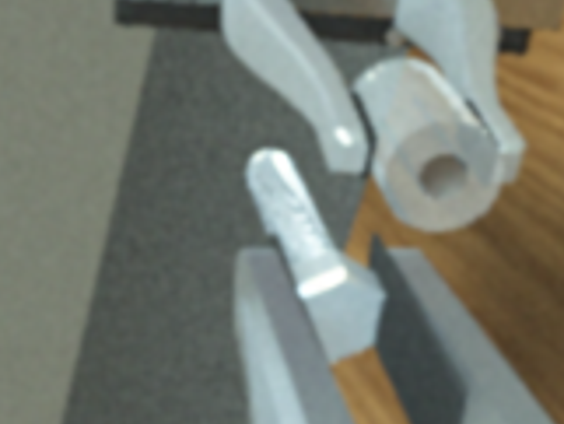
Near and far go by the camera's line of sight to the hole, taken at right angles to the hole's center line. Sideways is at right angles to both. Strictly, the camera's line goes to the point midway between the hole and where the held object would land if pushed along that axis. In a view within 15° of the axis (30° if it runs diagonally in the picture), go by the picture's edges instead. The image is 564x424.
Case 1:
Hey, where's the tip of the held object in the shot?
[270, 171]
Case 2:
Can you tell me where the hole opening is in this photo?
[443, 176]
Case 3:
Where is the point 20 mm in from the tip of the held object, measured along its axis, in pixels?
[293, 224]
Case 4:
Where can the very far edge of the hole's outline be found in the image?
[453, 197]
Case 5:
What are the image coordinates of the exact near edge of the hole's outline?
[434, 156]
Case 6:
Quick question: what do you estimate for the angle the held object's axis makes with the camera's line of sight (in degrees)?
25.3°
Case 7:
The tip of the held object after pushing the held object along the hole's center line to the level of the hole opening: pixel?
[270, 170]
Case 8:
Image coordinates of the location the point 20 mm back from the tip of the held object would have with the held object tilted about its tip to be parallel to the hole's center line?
[287, 223]
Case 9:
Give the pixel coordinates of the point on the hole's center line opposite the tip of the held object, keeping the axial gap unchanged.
[444, 177]
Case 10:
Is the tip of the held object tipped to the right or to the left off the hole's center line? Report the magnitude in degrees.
left, 2.0°
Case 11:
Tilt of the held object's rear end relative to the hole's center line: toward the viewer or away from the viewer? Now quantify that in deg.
away, 1.3°
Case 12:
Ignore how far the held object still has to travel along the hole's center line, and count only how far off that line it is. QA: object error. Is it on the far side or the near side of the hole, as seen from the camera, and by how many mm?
Near side, 15.4 mm
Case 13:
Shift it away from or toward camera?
Away
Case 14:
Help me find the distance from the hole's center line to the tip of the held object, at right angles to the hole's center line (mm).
29.4 mm
